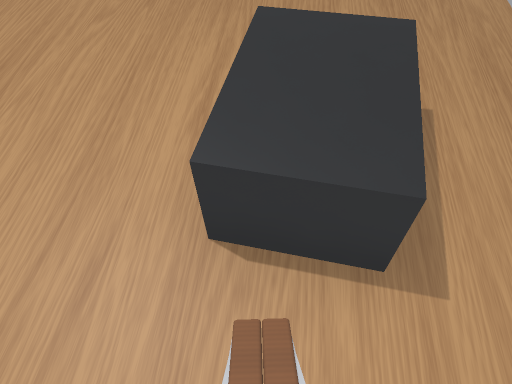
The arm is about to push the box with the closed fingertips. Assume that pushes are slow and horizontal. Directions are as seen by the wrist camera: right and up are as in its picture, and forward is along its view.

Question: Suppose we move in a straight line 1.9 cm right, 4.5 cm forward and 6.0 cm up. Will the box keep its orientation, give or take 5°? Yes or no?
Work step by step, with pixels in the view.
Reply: The push goes from (262, 341) to (306, 151).
In the view, it goes mostly up.
The center of mass is at (315, 126). Projected to the push's height, it's at (319, 91).
The push's line passes through the center of mass.
Pushing up, through the center of mass, slides it with almost no turn.
Answer: Yes
